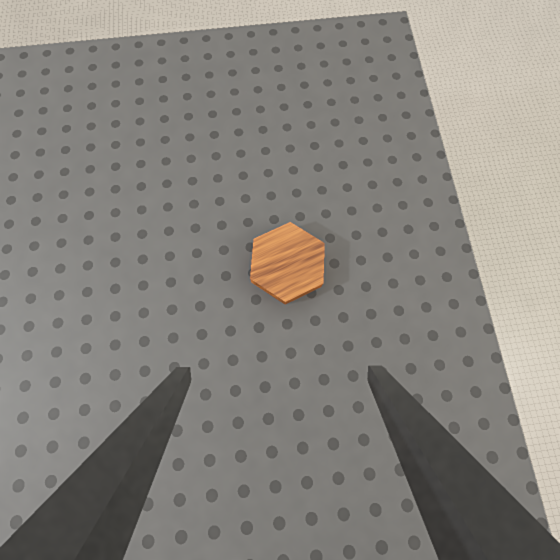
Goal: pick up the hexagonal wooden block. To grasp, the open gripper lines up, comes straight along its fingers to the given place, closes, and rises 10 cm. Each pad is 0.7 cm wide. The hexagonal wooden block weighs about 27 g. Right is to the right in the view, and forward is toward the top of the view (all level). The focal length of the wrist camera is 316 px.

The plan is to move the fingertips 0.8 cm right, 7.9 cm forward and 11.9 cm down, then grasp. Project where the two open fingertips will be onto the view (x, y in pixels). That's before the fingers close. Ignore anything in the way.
[246, 267] and [332, 266]

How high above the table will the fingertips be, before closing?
1.2 cm

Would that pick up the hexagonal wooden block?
Yes.

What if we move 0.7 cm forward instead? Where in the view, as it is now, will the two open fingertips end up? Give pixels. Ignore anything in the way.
[191, 355] and [366, 354]

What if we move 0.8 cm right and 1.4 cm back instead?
[208, 410] and [389, 409]
